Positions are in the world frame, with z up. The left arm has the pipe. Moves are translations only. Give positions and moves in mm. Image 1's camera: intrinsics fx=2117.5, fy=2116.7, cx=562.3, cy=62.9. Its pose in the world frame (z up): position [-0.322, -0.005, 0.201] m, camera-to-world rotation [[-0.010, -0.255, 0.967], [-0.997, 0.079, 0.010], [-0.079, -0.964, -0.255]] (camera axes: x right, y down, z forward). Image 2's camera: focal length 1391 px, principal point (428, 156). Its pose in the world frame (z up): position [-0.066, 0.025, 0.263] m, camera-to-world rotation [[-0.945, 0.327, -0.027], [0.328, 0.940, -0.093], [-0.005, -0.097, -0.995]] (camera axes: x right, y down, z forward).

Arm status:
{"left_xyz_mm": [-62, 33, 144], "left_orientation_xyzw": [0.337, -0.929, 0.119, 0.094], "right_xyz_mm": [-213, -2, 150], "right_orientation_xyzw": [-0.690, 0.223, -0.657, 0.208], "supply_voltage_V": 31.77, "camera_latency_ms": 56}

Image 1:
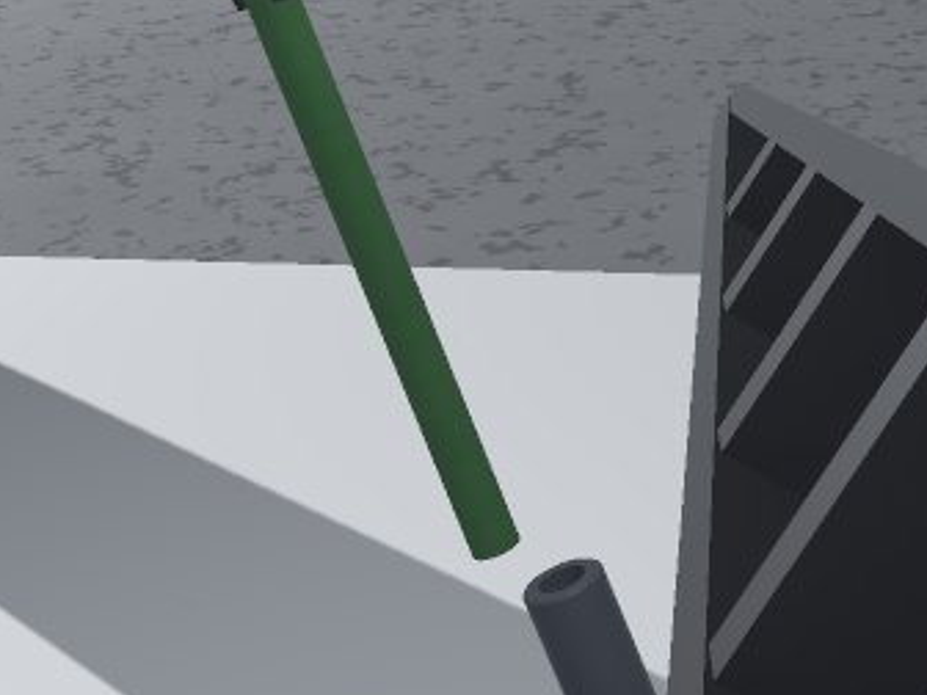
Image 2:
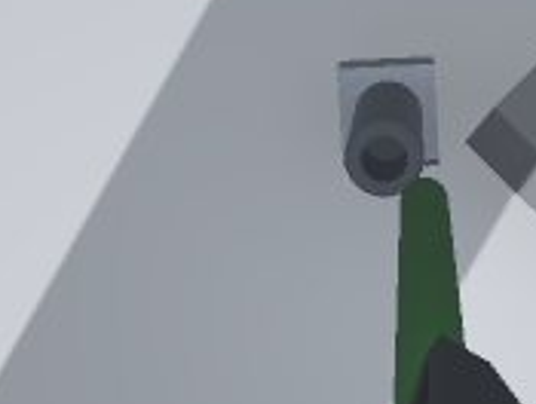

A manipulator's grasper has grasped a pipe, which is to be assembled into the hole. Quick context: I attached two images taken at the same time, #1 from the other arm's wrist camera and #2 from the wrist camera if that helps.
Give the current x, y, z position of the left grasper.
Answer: [-62, 33, 144]
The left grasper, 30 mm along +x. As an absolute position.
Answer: [-32, 33, 144]
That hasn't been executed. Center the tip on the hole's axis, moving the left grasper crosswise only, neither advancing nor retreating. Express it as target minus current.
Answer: [4, -5, 1]
